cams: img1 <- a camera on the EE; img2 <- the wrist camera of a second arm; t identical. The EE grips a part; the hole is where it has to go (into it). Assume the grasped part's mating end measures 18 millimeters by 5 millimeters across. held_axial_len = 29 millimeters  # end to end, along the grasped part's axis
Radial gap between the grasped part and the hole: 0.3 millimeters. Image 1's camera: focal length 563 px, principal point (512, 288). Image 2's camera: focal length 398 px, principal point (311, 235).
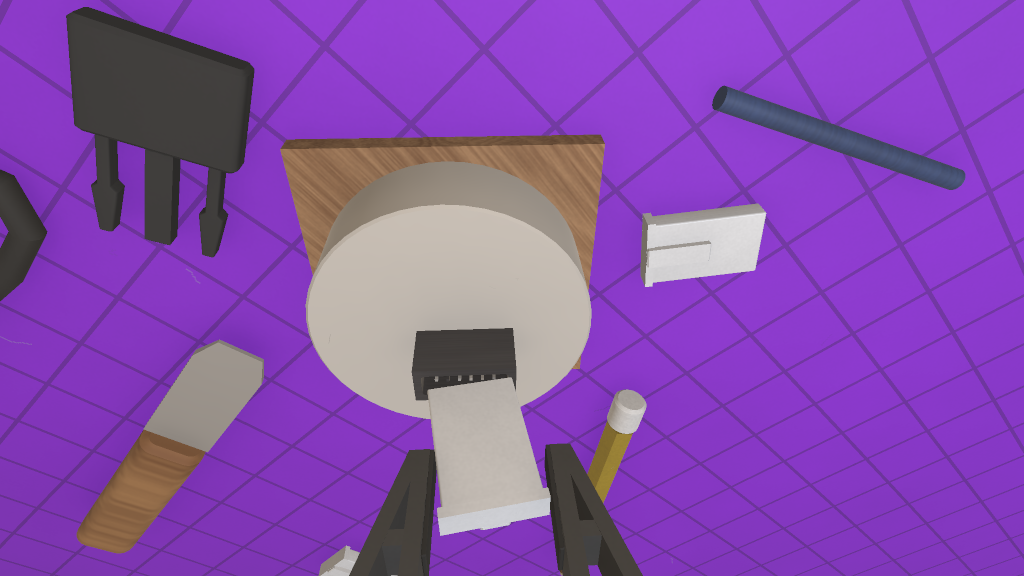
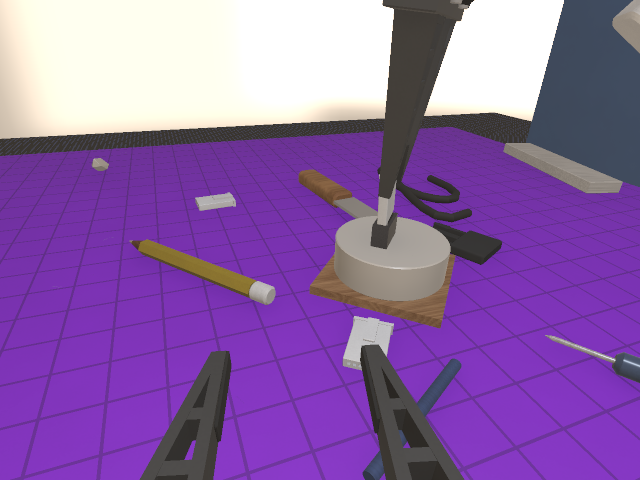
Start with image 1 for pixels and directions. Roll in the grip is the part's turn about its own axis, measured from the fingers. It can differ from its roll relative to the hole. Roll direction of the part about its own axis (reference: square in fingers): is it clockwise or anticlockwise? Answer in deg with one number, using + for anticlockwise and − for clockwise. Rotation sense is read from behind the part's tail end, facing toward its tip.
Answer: 0
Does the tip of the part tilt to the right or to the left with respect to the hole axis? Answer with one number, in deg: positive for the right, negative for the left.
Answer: -9
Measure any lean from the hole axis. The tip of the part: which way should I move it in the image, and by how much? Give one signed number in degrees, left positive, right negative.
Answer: -9°
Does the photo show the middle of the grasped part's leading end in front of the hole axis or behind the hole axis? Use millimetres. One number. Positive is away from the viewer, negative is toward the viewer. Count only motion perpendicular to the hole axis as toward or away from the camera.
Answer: -0.2
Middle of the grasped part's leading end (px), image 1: (470, 390)
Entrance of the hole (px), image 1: (465, 384)
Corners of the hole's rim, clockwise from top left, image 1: (420, 377), (508, 373), (508, 392), (422, 395)
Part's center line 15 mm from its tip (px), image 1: (481, 448)
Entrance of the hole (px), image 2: (385, 218)
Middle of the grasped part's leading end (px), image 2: (385, 216)
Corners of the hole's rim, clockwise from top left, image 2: (384, 211), (394, 213), (386, 226), (376, 224)
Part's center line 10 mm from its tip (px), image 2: (386, 200)
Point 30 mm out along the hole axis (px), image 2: (391, 166)
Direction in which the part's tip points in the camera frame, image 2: [0.04, 0.82, 0.57]
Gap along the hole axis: 1.8 mm
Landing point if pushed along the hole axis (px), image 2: (385, 219)
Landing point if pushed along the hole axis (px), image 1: (470, 384)
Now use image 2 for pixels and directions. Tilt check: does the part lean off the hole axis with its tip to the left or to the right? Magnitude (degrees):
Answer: 2° right
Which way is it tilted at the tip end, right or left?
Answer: right
